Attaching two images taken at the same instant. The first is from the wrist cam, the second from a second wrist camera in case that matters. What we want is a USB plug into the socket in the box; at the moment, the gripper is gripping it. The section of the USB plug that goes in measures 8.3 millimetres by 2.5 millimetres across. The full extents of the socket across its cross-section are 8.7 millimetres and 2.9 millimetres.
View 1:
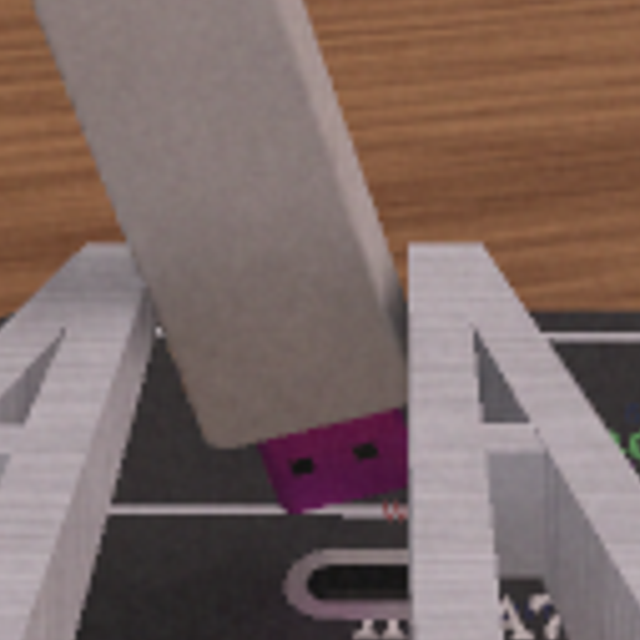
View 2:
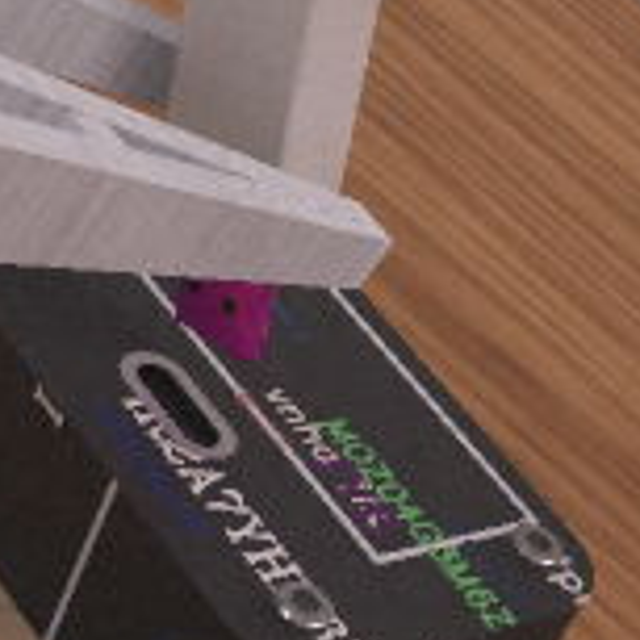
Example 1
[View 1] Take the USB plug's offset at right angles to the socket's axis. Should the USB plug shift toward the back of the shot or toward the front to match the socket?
Toward the front
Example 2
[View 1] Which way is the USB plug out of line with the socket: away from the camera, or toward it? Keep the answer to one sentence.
It is out of line away from the camera.
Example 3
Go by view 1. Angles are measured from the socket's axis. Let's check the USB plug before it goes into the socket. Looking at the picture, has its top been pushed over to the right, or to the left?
Left
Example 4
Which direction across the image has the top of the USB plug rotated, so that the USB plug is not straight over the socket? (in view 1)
Left
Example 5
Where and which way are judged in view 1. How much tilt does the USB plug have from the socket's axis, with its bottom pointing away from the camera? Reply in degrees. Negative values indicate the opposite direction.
-1
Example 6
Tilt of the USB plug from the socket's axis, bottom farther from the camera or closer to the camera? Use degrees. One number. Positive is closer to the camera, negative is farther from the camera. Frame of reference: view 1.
1
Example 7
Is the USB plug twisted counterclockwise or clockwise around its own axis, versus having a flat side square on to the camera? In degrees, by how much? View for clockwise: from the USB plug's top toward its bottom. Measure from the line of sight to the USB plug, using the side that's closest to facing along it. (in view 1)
clockwise, 15°
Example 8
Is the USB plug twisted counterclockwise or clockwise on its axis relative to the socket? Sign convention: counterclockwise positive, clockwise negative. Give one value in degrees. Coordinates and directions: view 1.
1
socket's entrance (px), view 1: [383, 584]
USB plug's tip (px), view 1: [351, 489]
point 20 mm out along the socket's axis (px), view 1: [387, 293]
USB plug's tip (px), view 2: [217, 338]
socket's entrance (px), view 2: [178, 405]
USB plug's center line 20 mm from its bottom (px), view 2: [270, 56]
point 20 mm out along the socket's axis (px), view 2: [280, 172]
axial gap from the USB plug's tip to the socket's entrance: 4.0 mm
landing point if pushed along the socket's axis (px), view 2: [198, 381]
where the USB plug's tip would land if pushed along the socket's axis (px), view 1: [350, 544]
